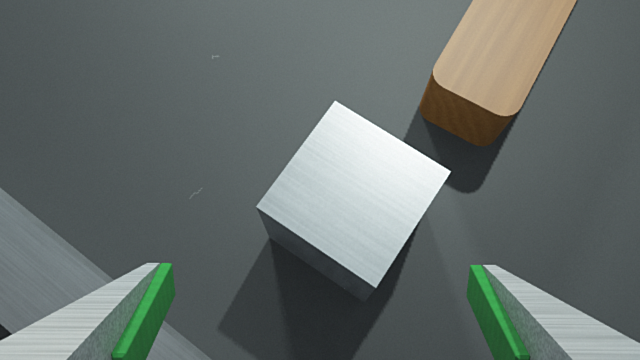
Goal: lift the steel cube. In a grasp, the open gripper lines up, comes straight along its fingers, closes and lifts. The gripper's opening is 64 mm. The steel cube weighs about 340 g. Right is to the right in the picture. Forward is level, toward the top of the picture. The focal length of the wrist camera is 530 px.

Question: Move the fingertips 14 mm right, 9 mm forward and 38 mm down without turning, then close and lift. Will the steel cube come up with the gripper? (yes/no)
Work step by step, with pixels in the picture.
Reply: Open fingertips: (259, 265) and (478, 266)
Their height above the table: 7 mm
Way in: clear.
The fingers overlap it by 19 mm from their tips.
They only catch its edge, so the first finger pushes it aside.
Answer: no
